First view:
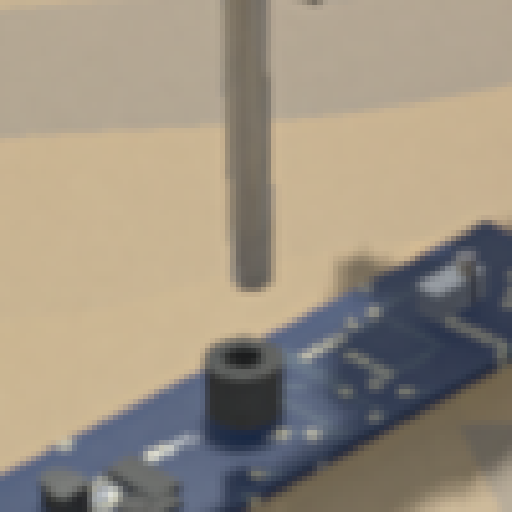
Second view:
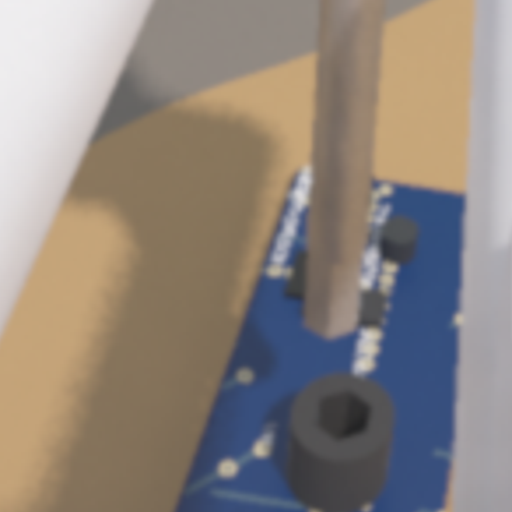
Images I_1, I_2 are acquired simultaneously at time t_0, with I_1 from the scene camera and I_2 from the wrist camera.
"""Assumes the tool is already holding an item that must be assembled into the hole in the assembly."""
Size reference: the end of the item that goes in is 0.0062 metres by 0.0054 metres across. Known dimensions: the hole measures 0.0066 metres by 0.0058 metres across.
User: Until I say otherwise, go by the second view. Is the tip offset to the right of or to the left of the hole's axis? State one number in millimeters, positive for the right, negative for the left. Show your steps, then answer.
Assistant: Tip at (331, 319), hole at (343, 414)
Gap along the axis ≈ 13.2 mm
Pushed straight in, it lands at (322, 411)
Its miss has a component of 21.3 px to the left
Scale that way ≈ 9.21 px/mm
Offset = 21.3 / 9.21 = 2.3 mm
Answer: -2.3

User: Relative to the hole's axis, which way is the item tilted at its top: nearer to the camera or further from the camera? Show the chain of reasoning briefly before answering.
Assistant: Tip at (331, 319)
30 mm back along its center line: (347, 77)
If it were straight, that would be at (355, 83)
The difference has a component of 5.8 px further from the camera
At about 6.37 px/mm, that's 5.8 / 6.37 = 0.9 mm
Its top leans asin(0.9 / 30) = 2° that way, so its tip points nearer to the camera
Answer: further

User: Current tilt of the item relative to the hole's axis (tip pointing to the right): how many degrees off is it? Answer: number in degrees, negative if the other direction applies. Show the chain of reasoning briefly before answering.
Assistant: Tip at (331, 319)
30 mm back along its center line: (347, 77)
If it were straight, that would be at (355, 83)
The difference has a component of 8.4 px to the left
At about 10.42 px/mm, that's 8.4 / 10.42 = 0.8 mm
Its top leans asin(0.8 / 30) = 2° that way, so its tip points to the right
Answer: 2
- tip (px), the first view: (252, 282)
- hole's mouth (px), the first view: (243, 357)
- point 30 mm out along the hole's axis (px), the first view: (237, 169)
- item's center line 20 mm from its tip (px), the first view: (248, 158)
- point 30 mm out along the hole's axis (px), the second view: (367, 196)
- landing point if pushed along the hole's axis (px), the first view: (254, 363)

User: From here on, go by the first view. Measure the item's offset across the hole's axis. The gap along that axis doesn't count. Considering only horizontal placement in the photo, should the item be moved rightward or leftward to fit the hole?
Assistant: It should be moved leftward.

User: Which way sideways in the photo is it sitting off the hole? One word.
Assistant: right
